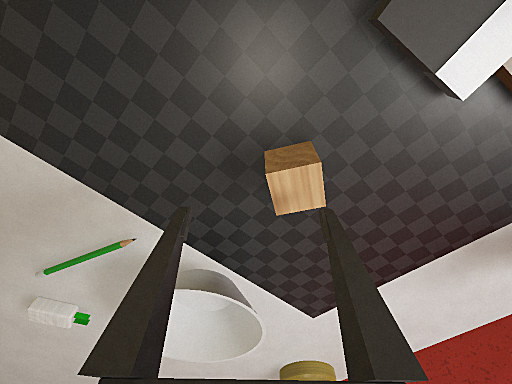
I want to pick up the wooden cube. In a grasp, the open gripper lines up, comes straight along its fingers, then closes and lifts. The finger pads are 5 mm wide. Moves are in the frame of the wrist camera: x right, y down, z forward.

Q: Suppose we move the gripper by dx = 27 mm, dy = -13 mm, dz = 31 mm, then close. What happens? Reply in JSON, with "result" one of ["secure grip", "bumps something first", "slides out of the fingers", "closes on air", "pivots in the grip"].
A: {"result": "secure grip"}
